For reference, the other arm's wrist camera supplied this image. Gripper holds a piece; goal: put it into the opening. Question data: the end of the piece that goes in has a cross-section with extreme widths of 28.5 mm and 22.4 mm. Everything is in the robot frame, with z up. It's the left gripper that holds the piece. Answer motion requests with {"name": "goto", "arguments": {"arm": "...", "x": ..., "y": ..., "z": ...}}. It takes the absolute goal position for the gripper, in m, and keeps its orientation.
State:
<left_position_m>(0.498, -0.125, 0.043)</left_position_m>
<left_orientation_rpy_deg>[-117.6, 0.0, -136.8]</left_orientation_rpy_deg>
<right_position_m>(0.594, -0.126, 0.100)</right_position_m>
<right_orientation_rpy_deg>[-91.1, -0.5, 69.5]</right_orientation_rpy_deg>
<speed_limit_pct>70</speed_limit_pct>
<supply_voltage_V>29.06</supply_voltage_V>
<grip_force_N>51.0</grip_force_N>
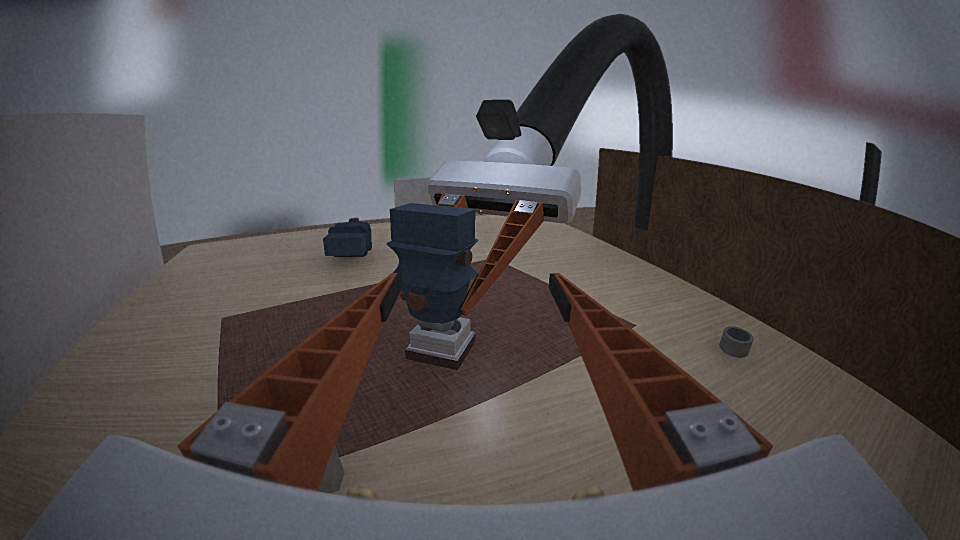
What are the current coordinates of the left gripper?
(0.498, -0.125, 0.043)
